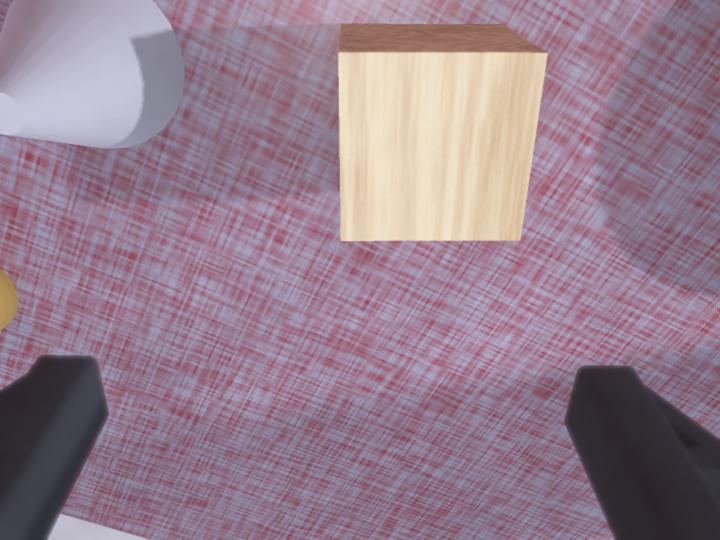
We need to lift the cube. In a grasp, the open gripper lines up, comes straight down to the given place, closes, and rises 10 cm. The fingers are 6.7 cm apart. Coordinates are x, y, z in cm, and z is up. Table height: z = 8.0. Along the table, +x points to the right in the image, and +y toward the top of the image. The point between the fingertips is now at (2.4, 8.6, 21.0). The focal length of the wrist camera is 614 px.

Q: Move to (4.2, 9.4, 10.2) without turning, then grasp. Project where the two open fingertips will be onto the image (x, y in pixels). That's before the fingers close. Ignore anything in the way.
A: (288, 119) and (517, 126)

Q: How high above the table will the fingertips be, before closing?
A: 2.2 cm

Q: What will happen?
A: It's held firmly, and lifts cleanly.
